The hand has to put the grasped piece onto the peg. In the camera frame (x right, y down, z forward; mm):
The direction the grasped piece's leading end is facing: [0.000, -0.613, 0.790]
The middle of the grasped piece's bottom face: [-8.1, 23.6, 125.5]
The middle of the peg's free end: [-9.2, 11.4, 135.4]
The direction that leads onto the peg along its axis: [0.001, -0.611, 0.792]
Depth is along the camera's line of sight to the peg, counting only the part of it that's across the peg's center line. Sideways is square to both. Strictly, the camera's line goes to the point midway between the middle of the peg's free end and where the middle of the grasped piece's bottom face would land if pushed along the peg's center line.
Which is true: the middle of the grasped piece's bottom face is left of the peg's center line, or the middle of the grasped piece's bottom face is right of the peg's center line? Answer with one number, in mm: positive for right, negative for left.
+1.4
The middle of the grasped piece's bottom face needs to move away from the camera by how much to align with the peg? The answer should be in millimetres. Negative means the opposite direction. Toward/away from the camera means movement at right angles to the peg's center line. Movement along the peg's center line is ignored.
-3.4
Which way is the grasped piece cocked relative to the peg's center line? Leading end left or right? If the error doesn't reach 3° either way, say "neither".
neither
